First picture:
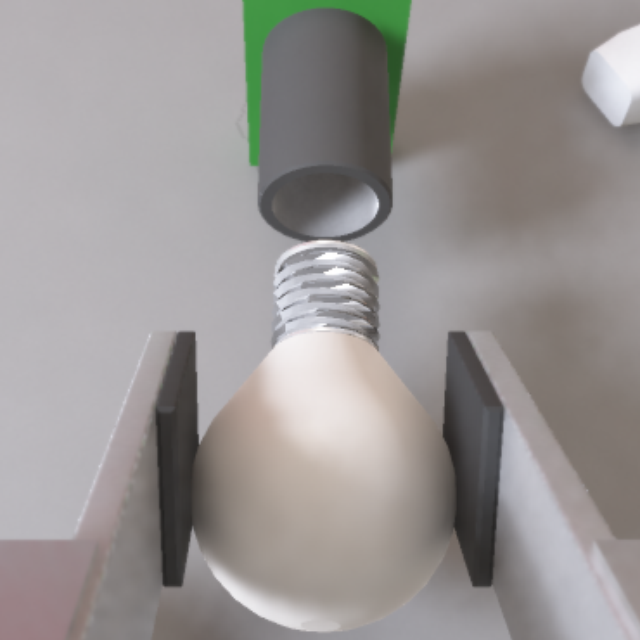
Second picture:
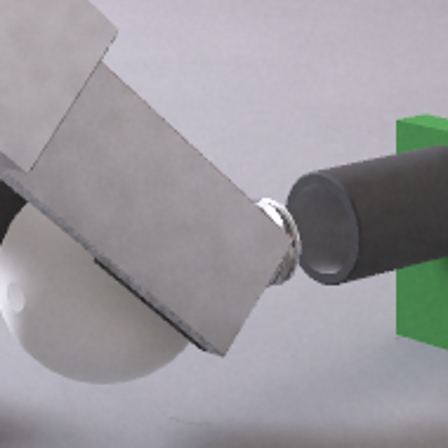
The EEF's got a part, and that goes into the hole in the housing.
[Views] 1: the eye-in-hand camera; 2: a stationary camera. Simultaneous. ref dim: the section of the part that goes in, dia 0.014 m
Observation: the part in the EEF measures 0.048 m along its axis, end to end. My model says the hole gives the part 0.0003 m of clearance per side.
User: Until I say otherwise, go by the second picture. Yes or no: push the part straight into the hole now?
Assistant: Yes. It's lined up and straight, so slide it straight in.
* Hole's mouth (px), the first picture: (325, 206)
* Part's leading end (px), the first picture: (326, 267)
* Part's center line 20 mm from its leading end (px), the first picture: (324, 402)
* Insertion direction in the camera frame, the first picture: [0.01, -0.88, 0.48]
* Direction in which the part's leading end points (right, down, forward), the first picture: [0.03, -0.87, 0.48]
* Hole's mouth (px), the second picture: (321, 229)
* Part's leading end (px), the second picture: (274, 240)
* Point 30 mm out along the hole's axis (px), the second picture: (172, 264)
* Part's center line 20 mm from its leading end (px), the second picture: (171, 263)
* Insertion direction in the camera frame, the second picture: [0.70, -0.18, 0.69]
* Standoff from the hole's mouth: 10.0 mm
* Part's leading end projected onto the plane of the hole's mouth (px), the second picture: (321, 229)
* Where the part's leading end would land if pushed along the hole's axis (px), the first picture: (326, 206)
